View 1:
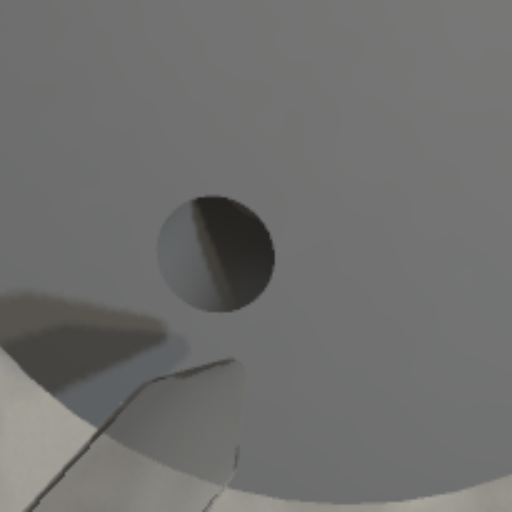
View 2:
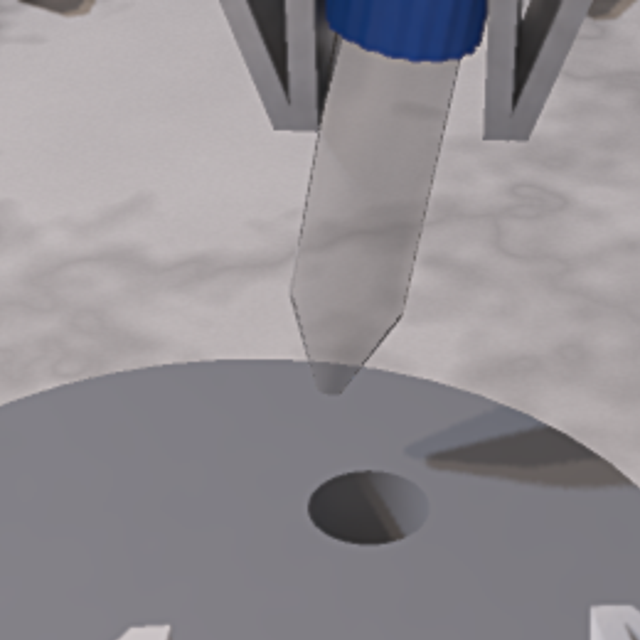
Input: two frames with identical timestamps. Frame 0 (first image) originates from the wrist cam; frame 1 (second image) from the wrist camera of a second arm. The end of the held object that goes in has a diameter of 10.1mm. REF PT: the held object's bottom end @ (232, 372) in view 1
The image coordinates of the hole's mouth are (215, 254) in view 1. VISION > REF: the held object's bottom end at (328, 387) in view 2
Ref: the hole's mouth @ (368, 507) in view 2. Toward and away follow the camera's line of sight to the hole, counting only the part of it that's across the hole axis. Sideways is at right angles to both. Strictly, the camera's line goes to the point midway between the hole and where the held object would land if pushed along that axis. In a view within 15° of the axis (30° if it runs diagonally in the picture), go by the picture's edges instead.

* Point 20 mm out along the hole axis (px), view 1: (133, 381)
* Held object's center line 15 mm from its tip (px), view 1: (137, 490)
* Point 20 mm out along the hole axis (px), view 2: (369, 314)
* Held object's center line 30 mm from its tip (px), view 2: (392, 72)
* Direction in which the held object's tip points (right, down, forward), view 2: [-0.16, 0.73, 0.66]
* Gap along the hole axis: 8.7 mm
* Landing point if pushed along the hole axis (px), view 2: (329, 466)
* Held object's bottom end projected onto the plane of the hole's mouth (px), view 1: (260, 317)
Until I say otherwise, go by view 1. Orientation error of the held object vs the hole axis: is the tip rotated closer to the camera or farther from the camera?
Closer
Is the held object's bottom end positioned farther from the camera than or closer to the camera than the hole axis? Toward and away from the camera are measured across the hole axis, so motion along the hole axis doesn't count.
Farther
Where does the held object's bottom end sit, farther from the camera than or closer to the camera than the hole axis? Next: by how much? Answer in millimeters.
Farther, 3.0 mm
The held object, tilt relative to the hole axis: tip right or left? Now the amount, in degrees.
Right, 8.3°
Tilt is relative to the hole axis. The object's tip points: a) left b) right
b
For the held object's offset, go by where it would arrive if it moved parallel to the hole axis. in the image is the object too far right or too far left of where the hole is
too far right
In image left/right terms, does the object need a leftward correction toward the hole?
Yes
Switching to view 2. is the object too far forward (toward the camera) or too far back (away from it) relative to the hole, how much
too far back, 6.2 mm
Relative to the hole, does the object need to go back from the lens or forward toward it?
Forward toward the lens, 6.2 mm.
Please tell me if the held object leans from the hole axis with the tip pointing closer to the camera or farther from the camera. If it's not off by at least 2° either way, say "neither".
neither
